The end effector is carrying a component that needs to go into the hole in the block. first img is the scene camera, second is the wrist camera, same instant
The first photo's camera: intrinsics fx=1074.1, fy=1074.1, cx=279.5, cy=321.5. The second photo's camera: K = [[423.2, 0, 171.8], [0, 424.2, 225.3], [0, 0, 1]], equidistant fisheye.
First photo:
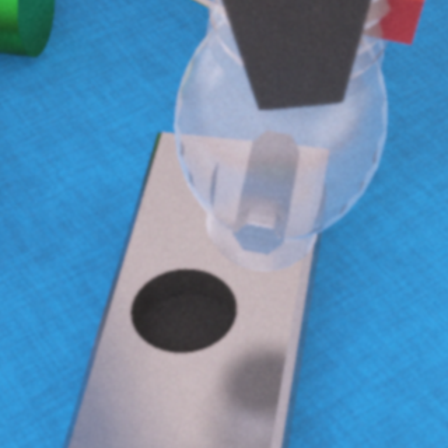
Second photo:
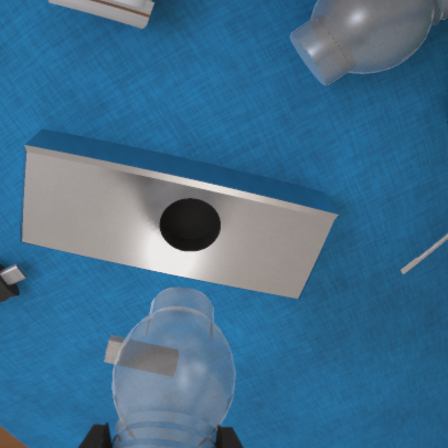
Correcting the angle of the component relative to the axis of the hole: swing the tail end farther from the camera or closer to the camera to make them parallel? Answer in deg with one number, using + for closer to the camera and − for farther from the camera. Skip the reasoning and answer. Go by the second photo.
7
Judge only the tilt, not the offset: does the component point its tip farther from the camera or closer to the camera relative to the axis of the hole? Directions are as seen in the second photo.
Closer
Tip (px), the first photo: [261, 228]
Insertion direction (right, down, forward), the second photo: [0.05, -0.49, 0.87]
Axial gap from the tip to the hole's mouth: 26.7 mm
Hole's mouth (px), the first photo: [184, 309]
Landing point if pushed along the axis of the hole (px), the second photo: [184, 263]
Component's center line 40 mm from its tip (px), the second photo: [169, 411]
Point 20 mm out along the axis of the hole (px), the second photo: [189, 255]
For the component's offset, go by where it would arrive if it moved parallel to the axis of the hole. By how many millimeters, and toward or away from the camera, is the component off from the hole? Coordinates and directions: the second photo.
16.8 mm away from the camera.
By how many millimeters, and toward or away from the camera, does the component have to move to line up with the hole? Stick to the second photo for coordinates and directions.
16.8 mm toward the camera.
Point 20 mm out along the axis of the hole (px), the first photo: [176, 248]
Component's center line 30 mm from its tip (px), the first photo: [281, 118]
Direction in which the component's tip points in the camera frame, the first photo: [-0.13, 0.55, 0.82]
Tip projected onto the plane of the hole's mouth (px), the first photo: [263, 312]
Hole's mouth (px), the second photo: [190, 226]
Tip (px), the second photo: [182, 307]
